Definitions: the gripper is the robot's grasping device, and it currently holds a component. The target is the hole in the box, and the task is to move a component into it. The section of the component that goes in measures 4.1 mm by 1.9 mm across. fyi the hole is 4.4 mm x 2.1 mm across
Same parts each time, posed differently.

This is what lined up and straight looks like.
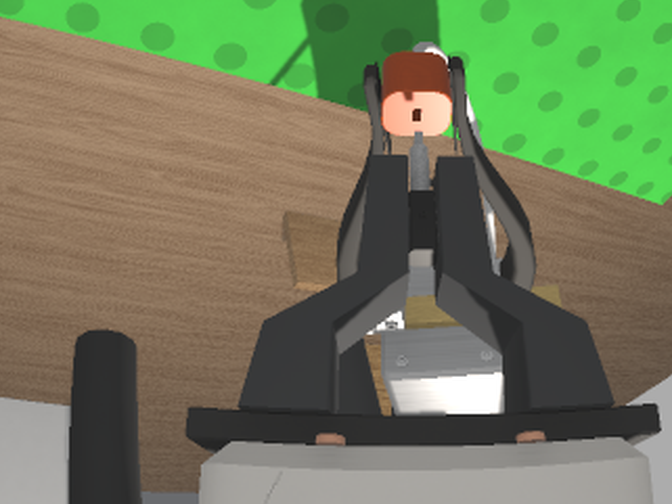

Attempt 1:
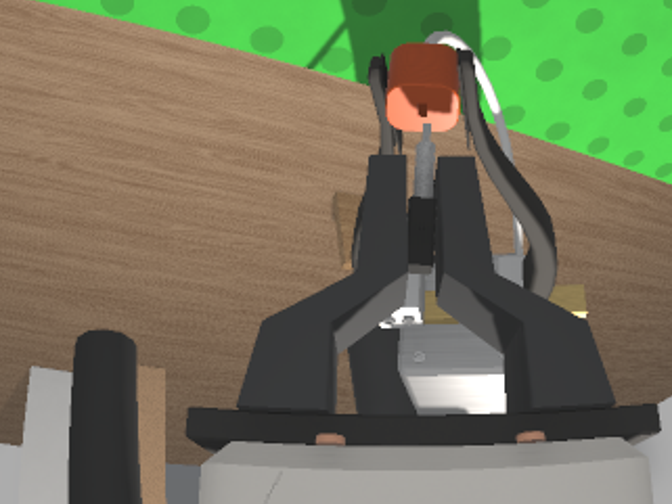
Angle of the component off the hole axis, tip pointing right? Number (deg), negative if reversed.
+0.3
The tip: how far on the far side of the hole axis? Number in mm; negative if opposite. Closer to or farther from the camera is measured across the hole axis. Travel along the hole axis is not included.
+2.2
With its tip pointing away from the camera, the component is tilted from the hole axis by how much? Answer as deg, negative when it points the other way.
-12.0
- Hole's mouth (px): (422, 110)
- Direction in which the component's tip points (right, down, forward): [0.07, -0.90, 0.43]

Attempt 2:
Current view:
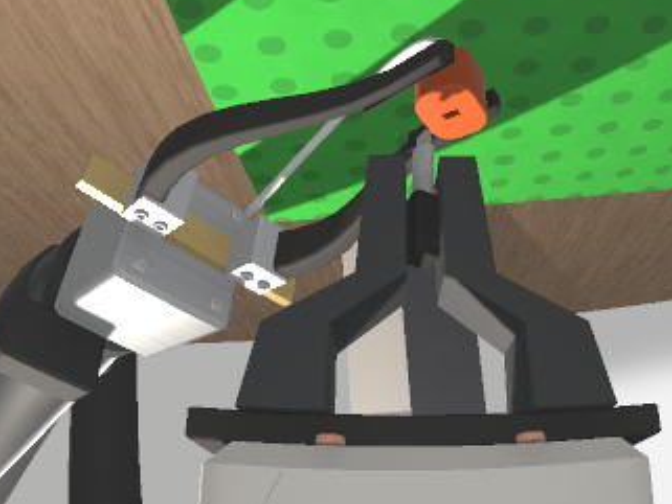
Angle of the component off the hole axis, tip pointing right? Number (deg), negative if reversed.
0.0
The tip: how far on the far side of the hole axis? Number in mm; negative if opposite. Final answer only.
-1.1
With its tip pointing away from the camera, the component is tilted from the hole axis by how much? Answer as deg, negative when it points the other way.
0.0
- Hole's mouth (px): (451, 114)
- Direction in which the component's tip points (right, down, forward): [0.05, -0.79, 0.61]

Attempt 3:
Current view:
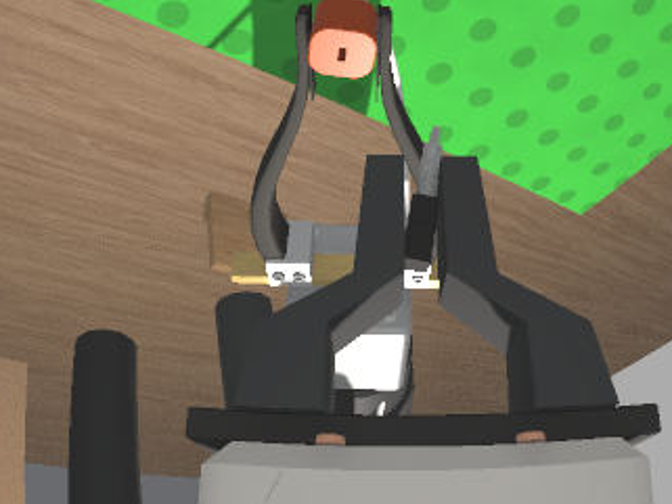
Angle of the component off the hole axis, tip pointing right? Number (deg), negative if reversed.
+9.2
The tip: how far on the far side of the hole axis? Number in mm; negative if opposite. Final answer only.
+4.7
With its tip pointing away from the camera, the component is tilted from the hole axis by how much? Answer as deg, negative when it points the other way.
-9.3
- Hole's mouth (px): (342, 54)
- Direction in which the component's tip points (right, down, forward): [0.16, -0.85, 0.50]

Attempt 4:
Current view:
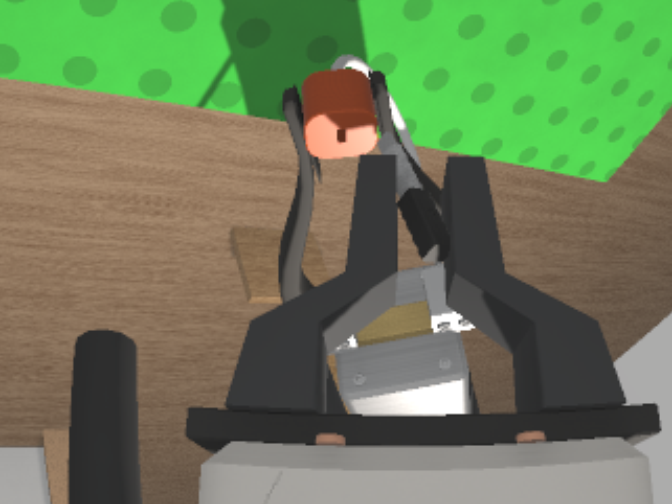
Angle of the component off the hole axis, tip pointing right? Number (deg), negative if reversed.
-10.7
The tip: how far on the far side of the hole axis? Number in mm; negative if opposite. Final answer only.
+1.4
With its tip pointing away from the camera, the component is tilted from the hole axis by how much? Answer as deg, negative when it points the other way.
-1.0
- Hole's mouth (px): (341, 136)
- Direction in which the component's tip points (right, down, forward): [-0.33, -0.73, 0.60]

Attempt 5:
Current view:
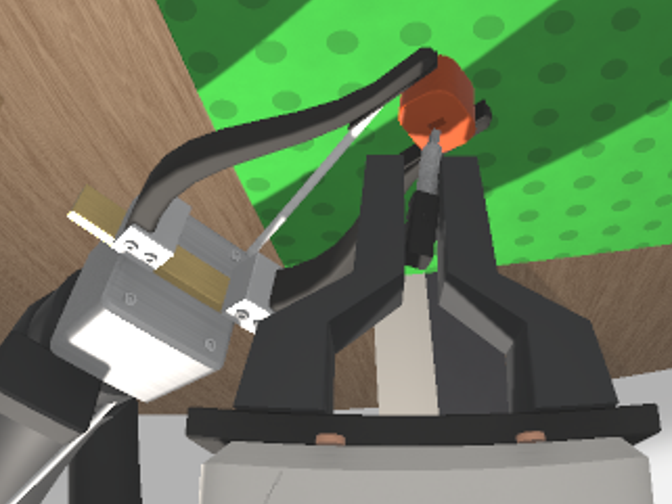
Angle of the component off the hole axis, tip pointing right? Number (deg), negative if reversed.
+4.5
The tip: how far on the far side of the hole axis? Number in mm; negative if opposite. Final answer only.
+2.9
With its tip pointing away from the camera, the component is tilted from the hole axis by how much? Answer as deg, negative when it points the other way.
-8.1
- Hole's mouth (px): (436, 124)
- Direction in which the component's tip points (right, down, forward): [0.15, -0.80, 0.58]

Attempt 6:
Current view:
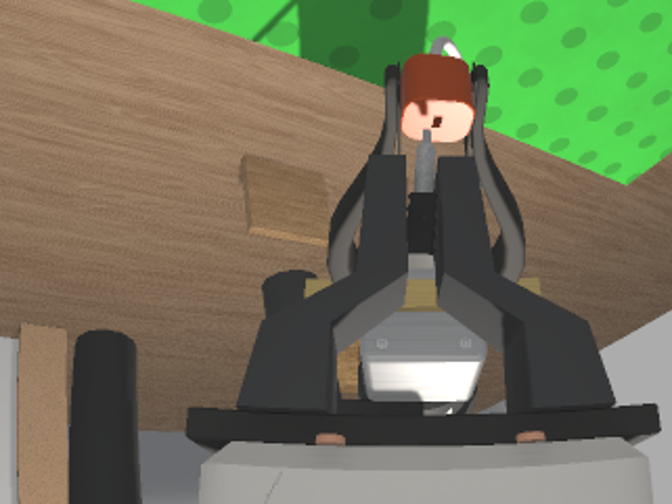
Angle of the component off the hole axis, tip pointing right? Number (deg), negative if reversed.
+3.9
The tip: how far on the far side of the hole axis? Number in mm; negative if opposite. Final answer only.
-0.5
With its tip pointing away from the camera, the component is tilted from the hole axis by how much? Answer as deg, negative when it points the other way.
+1.9
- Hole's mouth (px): (437, 121)
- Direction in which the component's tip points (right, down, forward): [0.08, -0.81, 0.59]

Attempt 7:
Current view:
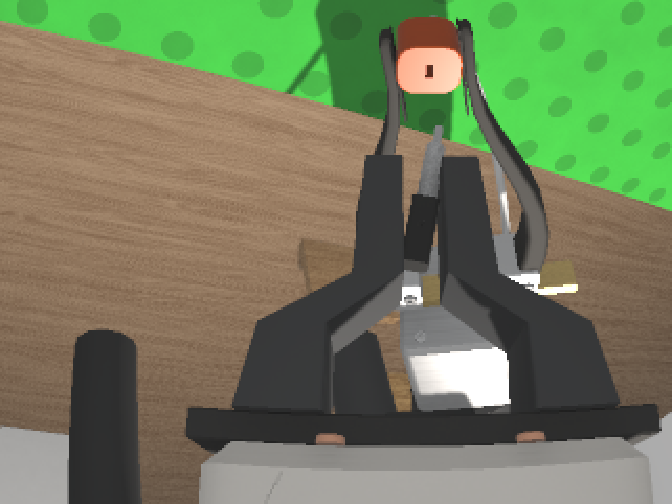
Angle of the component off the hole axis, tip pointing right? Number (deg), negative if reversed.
+12.6
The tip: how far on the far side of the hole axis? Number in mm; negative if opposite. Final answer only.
-0.2
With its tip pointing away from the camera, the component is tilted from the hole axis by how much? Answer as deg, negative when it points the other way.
-12.8
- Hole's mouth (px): (429, 71)
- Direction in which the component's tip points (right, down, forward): [0.19, -0.86, 0.47]
